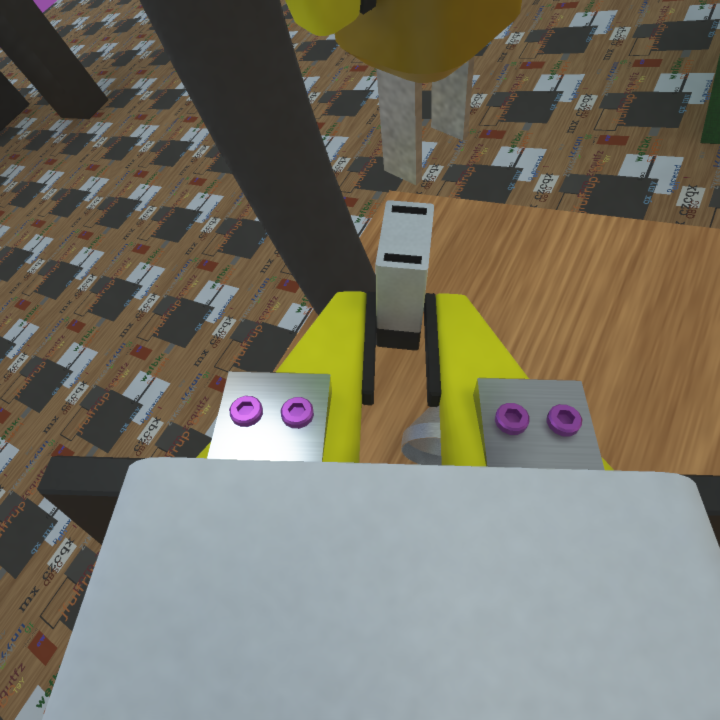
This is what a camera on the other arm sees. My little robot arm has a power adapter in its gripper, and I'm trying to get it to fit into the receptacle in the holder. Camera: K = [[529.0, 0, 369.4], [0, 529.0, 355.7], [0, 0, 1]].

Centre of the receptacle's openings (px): (406, 233)
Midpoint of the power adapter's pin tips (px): (426, 154)
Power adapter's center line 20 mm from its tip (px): (427, 24)
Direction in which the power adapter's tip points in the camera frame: [0.09, 0.52, 0.85]
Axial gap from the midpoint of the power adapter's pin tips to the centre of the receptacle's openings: 15.8 mm
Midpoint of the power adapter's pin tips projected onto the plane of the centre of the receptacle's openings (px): (420, 227)
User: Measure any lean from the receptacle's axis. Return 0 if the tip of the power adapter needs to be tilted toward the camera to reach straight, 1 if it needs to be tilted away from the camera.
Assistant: 0
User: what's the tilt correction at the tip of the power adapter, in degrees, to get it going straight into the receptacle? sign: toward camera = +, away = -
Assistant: +2°
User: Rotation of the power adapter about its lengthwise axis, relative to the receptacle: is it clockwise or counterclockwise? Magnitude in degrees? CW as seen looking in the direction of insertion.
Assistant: Clockwise, 32 degrees
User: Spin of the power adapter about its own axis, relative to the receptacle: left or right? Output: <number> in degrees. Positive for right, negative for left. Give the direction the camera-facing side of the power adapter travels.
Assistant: -32
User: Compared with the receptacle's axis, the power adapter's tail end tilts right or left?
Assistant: Left
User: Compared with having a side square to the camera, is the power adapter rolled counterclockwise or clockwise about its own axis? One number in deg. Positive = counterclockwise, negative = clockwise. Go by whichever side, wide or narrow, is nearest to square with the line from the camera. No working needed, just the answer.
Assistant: -36
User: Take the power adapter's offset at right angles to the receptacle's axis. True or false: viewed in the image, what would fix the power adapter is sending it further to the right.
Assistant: False
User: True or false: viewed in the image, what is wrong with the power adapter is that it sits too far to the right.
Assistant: True
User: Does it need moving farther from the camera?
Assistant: No.
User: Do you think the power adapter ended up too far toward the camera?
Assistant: No
